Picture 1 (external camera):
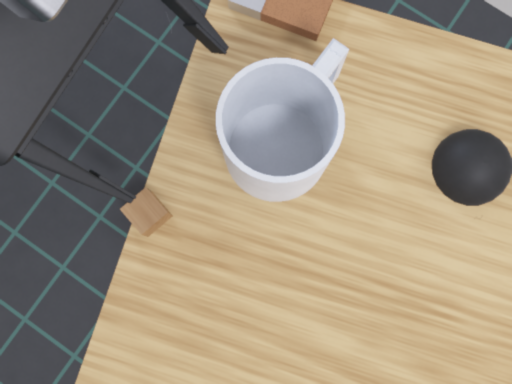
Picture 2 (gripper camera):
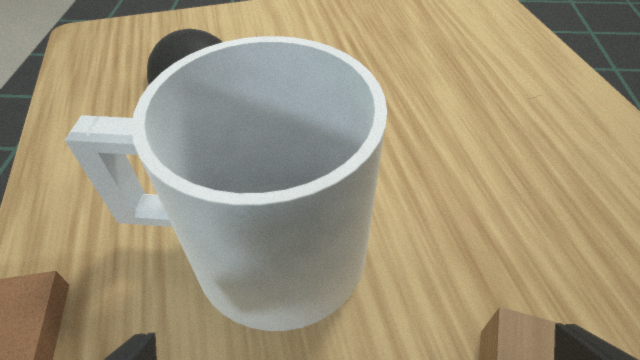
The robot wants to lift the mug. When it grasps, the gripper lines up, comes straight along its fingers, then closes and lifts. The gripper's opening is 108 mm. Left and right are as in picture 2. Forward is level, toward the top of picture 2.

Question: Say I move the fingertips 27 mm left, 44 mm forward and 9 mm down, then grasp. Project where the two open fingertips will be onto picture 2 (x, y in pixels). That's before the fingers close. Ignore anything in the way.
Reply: [120, 242] and [425, 235]

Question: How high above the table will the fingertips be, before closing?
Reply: 34 mm

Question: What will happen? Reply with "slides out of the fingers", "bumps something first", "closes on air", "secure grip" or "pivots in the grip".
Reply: secure grip

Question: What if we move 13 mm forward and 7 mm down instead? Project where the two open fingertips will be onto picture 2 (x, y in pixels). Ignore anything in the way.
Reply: [175, 324] and [528, 316]
